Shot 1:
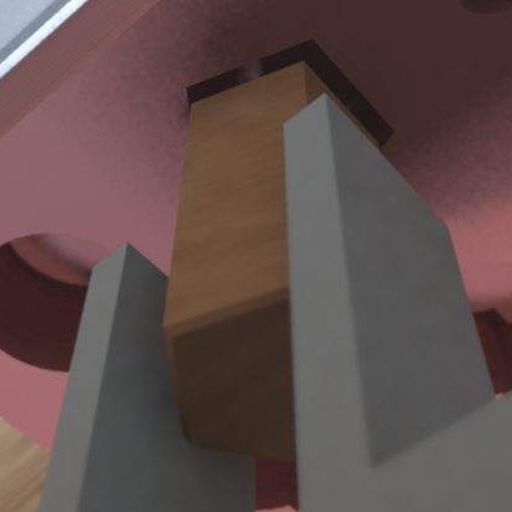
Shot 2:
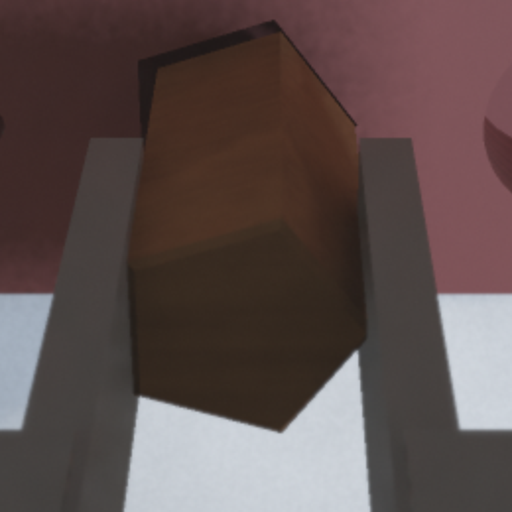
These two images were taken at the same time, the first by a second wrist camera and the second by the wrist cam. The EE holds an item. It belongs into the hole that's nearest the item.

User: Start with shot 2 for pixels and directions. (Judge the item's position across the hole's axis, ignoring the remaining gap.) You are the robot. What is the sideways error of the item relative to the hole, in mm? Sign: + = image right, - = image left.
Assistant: +1.1 mm
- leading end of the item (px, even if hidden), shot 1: x=278, y=146
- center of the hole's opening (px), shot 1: x=283, y=139
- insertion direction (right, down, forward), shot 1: [-0.01, -0.57, 0.82]
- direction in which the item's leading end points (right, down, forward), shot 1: [-0.01, -0.57, 0.82]
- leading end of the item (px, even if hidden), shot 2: x=247, y=123
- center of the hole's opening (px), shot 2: x=237, y=125
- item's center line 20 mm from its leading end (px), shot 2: x=244, y=212
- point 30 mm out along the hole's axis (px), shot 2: x=230, y=265
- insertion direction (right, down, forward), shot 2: [0.00, -0.46, 0.89]
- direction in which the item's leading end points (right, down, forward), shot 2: [0.00, -0.46, 0.89]
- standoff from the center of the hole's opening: 0.2 mm
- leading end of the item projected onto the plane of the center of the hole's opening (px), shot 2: x=247, y=122
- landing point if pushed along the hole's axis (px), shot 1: x=278, y=146
